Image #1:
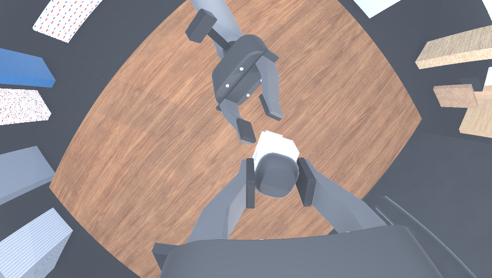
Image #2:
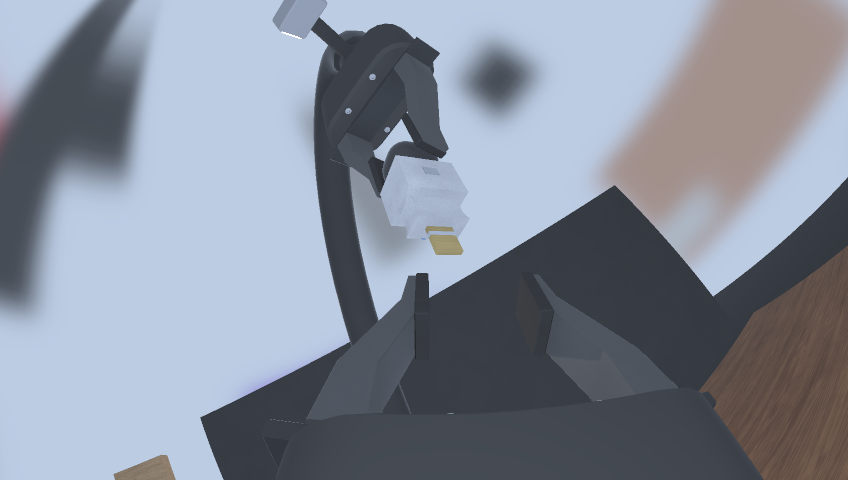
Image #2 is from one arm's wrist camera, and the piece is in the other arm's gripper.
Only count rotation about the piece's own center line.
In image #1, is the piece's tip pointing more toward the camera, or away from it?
away
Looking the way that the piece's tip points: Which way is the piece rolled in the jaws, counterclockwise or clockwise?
clockwise
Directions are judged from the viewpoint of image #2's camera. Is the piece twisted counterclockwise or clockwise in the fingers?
counterclockwise
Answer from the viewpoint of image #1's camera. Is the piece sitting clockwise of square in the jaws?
yes
